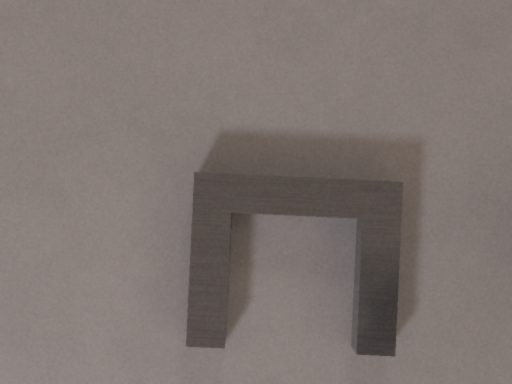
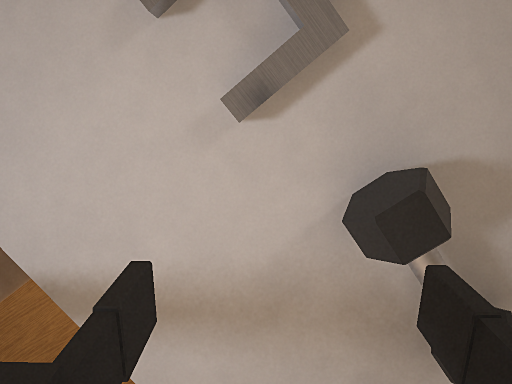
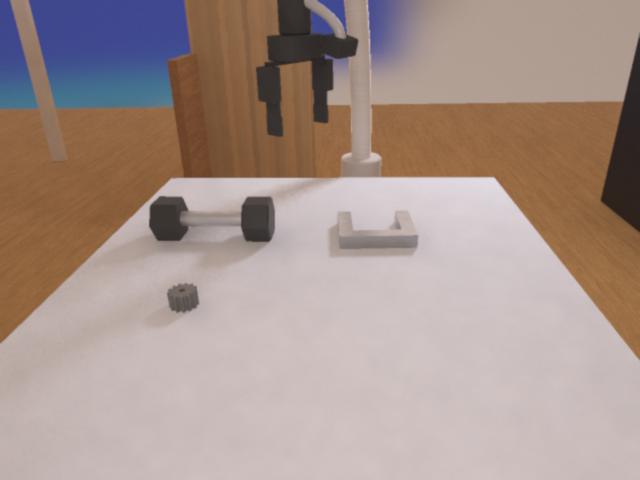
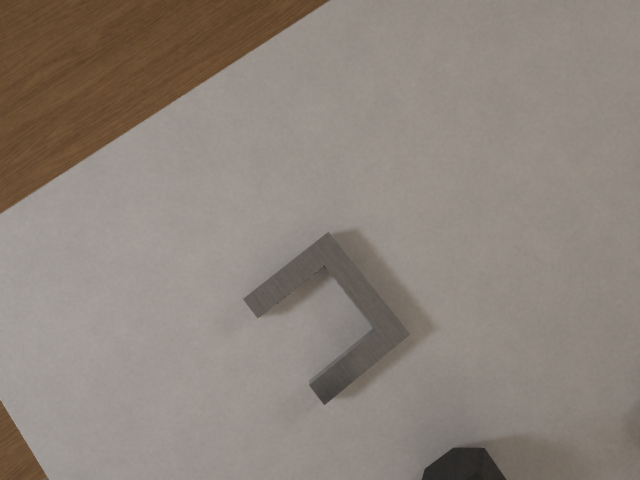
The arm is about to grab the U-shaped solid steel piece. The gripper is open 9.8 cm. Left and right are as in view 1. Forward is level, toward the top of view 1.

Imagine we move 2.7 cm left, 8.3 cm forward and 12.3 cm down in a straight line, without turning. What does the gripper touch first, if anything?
Nothing
